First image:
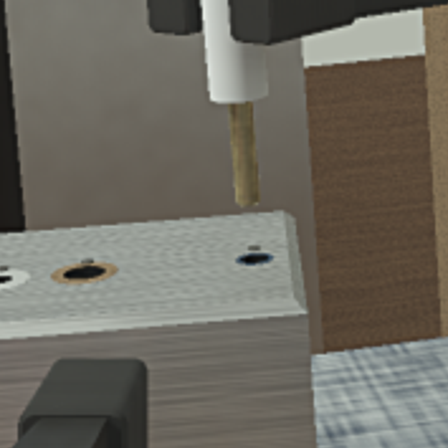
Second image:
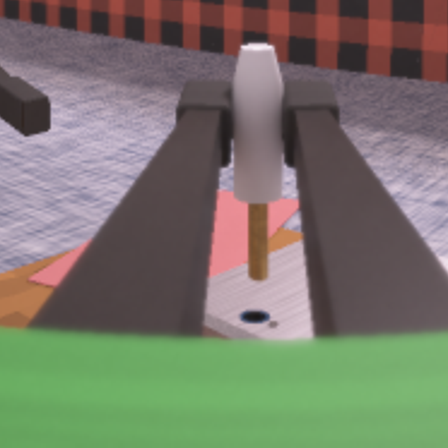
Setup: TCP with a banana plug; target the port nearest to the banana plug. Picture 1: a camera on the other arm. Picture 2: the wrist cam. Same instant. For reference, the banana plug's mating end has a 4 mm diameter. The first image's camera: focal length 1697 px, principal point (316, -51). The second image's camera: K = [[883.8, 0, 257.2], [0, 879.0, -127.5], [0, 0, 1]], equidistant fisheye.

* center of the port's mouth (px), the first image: (254, 259)
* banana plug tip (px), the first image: (248, 204)
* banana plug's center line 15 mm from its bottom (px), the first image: (240, 113)
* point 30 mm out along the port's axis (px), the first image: (241, 77)
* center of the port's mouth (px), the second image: (254, 316)
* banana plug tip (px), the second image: (258, 278)
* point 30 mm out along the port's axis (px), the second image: (254, 181)
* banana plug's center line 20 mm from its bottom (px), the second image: (258, 186)
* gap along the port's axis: 9.0 mm
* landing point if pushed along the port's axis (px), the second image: (258, 317)
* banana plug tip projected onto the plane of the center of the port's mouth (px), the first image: (252, 257)
